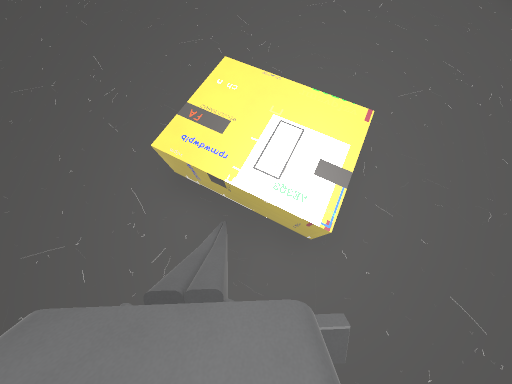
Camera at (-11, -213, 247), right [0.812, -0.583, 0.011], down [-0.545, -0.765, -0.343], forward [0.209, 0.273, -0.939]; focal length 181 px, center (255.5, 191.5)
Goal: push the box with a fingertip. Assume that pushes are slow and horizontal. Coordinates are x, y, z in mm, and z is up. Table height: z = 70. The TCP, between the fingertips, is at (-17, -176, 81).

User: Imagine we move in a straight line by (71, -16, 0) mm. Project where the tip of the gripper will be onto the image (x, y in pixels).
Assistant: (296, 198)

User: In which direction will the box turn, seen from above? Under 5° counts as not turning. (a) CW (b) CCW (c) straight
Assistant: b

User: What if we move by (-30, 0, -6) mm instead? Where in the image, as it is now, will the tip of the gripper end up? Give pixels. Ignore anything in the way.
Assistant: (197, 248)
